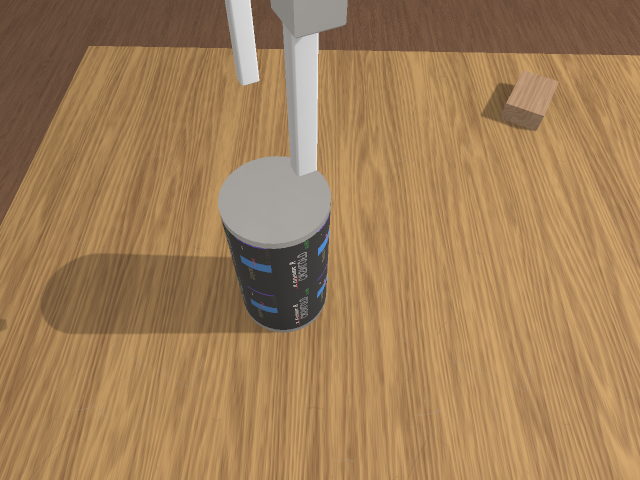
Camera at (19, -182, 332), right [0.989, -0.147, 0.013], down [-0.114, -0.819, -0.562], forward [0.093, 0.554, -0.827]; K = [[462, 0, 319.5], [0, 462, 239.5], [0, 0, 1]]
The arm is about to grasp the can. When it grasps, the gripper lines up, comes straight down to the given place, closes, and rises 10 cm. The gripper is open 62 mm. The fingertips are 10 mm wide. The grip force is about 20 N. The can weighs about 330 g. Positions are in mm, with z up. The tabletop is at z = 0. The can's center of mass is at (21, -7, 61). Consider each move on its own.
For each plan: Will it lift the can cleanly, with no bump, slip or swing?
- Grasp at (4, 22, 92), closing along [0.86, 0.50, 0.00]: No.
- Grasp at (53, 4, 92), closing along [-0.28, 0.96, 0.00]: No.
